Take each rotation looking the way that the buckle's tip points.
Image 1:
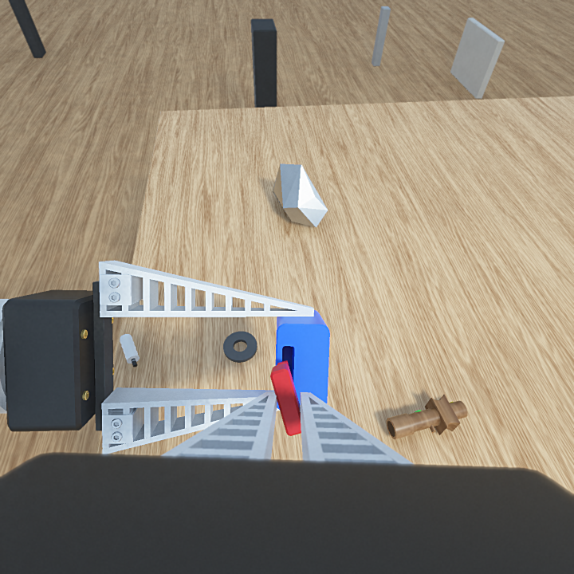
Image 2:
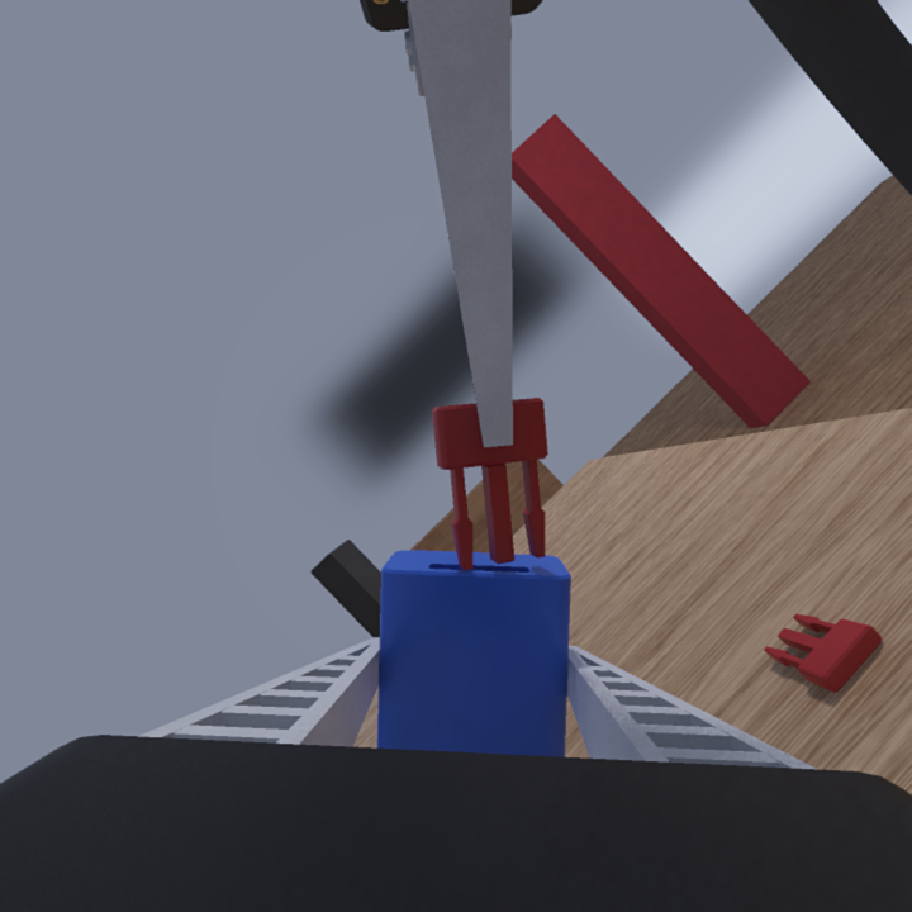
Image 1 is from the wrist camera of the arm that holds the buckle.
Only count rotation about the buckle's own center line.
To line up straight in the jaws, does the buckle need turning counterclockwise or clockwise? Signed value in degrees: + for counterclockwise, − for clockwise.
-18

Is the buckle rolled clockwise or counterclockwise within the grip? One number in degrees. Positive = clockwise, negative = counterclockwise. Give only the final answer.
-18
